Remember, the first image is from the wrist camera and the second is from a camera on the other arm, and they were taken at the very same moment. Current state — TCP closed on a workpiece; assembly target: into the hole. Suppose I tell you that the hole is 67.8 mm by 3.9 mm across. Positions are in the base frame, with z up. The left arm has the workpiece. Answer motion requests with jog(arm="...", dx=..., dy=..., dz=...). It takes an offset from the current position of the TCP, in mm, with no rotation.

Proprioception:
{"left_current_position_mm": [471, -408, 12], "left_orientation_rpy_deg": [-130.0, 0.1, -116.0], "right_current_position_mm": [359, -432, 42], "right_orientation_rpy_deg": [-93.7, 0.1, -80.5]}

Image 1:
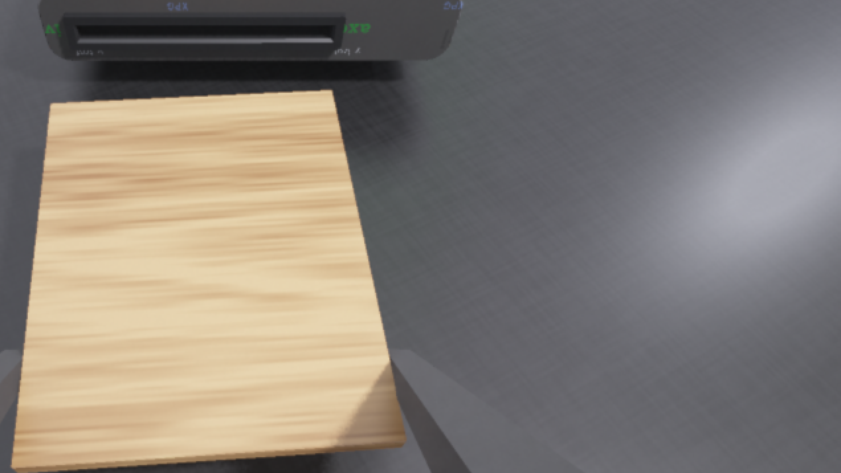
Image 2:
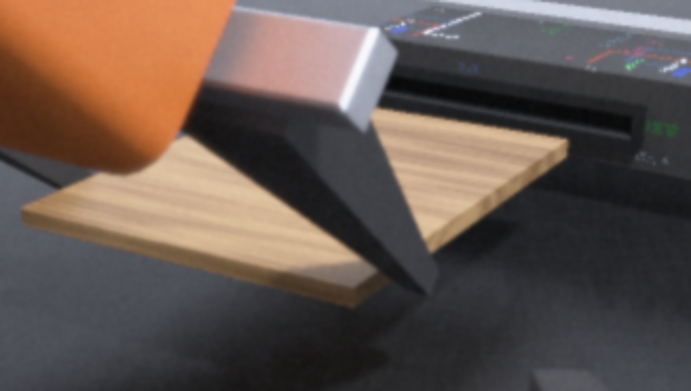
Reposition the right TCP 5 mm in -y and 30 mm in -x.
jog(arm="right", dx=-30, dy=-5, dz=0)

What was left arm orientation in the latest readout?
[-130.0, 0.1, -116.0]
